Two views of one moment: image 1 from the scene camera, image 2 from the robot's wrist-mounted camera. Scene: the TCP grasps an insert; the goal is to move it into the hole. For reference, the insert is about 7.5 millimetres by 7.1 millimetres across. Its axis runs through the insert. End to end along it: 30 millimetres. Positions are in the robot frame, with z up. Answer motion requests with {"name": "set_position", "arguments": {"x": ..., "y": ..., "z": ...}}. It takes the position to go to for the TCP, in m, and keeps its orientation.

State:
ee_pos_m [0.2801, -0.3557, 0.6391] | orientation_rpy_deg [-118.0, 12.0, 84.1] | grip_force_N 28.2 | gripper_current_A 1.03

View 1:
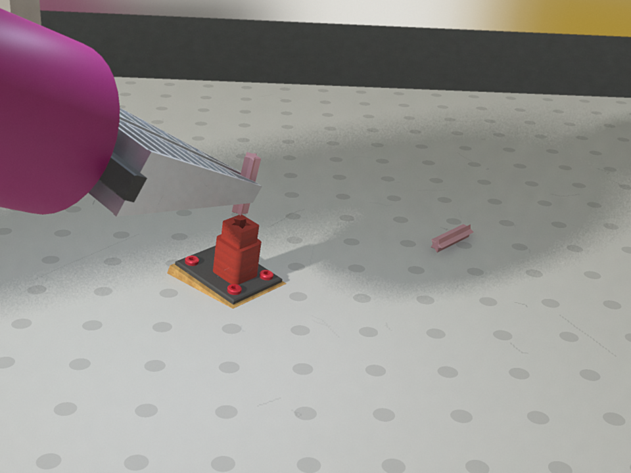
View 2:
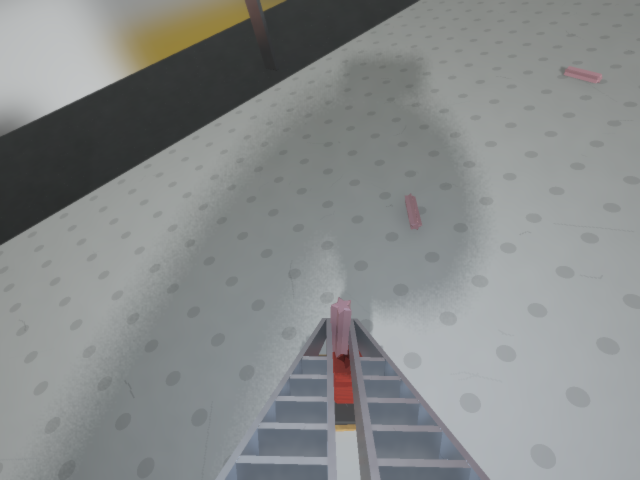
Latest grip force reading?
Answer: 28.2 N

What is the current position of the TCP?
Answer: [0.2801, -0.3557, 0.6391]
